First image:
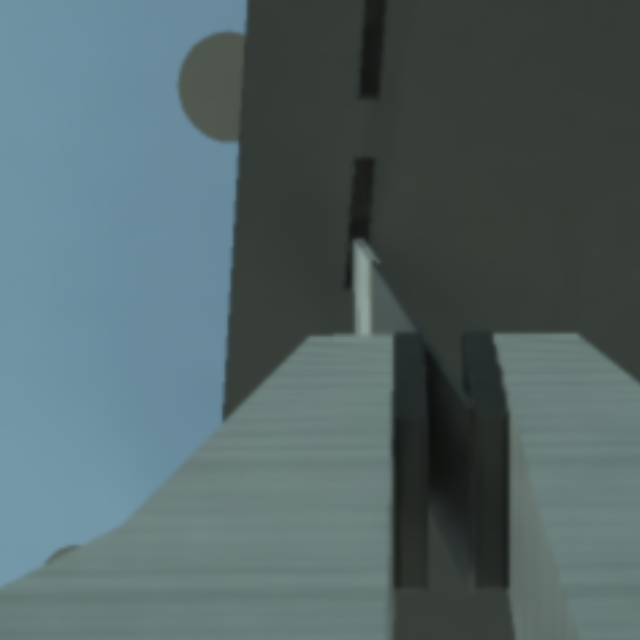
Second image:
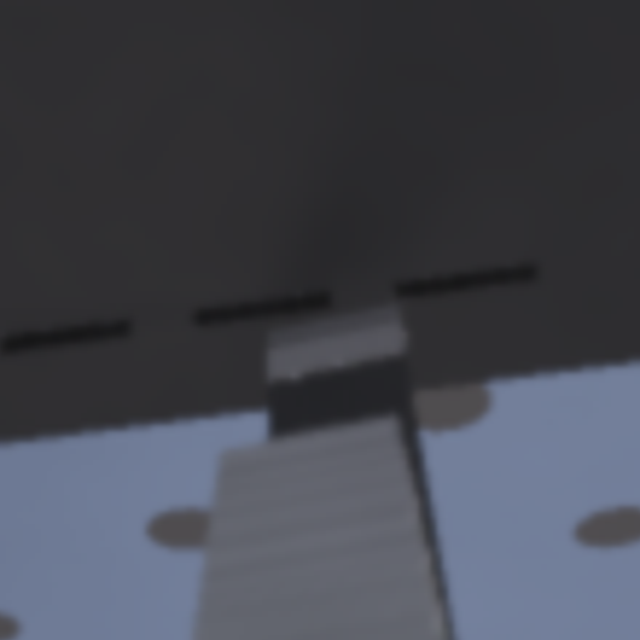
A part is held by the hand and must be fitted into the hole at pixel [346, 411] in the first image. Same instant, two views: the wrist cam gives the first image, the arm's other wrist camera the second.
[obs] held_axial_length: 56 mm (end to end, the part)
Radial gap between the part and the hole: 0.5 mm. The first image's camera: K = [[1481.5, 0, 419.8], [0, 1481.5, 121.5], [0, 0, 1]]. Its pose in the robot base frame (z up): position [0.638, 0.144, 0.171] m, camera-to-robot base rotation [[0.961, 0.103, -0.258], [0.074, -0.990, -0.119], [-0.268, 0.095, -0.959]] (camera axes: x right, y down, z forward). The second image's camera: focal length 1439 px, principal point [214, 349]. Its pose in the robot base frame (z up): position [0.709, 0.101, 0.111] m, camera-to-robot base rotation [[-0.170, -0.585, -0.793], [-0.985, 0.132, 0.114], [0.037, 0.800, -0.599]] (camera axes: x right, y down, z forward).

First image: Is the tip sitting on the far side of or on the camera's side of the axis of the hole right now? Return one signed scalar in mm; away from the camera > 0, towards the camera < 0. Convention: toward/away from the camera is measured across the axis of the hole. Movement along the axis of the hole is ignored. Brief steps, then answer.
The first image: tip at [359, 300], hole at [346, 411]
The second image: tip at [332, 322], hole at [464, 283]
Let g be the gap along the axis, d the offset away from the first image's camera, and s the offset to the right in the first image
s ≈ 0.0 mm
In the first image it looks -11.8 mm out along the axis: 0.31 g + 0.95 d = -11.8
In the second image it looks 1.0 mm out along the axis: 0.58 g + 0.12 d - 0.81 s = 1.0
Solving: g = 4.6 mm, d = -13.9 mm
So: -13.9
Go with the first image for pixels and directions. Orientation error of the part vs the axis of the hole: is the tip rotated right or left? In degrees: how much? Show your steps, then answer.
Tip at [359, 300]
50 mm back along its center line: [454, 469]
If it were straight, that would be at [341, 462]
The difference has a component of 113.4 px right
At about 13.39 px/mm, that's 113.4 / 13.39 = 8.5 mm
Its back end leans asin(8.5 / 50) = 10° that way, so its tip points left
So: 10 degrees left
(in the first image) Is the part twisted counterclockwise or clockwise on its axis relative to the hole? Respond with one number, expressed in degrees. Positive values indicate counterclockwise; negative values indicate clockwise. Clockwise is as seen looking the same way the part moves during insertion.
5
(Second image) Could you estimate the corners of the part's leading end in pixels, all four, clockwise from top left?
[266, 332], [397, 304], [399, 313], [269, 341]
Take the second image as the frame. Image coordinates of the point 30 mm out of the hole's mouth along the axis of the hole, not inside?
[508, 478]
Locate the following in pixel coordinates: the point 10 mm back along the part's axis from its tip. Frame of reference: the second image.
[336, 369]
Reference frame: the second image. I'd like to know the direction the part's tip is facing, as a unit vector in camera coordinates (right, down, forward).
[0.04, -0.46, 0.89]
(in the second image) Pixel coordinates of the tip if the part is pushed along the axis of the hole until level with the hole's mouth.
[330, 296]
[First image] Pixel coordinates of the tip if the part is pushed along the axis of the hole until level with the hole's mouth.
[360, 290]
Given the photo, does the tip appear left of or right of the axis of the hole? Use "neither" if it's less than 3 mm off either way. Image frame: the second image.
Left
